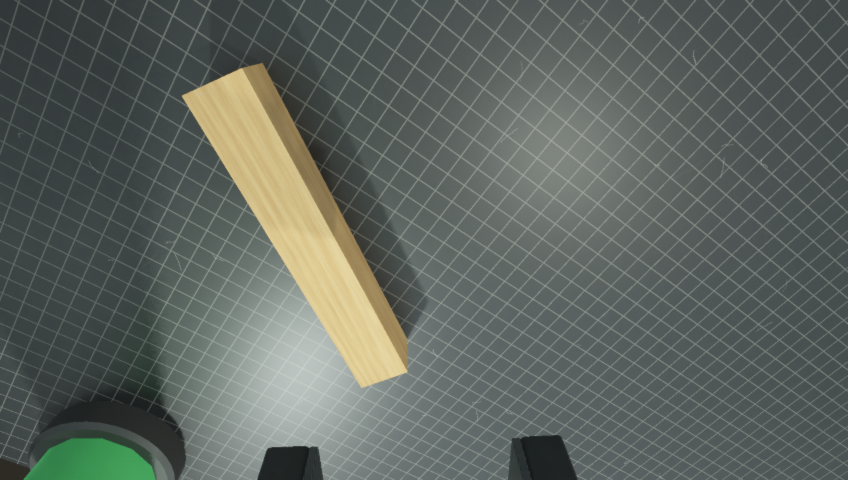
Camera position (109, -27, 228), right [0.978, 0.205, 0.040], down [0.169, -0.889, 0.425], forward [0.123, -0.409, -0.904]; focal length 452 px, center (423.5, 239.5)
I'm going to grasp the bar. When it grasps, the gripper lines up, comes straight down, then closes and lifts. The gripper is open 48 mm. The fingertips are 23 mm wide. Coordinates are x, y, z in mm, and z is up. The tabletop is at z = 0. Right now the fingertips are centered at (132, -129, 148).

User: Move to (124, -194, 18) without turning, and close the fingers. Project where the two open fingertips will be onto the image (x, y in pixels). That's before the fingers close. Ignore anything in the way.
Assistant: (333, 348) and (417, 345)

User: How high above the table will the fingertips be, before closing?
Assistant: 18 mm

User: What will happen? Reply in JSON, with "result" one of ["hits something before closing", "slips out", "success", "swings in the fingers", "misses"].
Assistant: {"result": "success"}

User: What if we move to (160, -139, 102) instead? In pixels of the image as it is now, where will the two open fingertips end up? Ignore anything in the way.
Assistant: (417, 391) and (547, 386)

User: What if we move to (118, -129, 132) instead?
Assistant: (284, 422) and (451, 415)

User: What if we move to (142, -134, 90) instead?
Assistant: (372, 351) and (497, 347)

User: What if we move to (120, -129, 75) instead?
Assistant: (323, 310) and (442, 306)
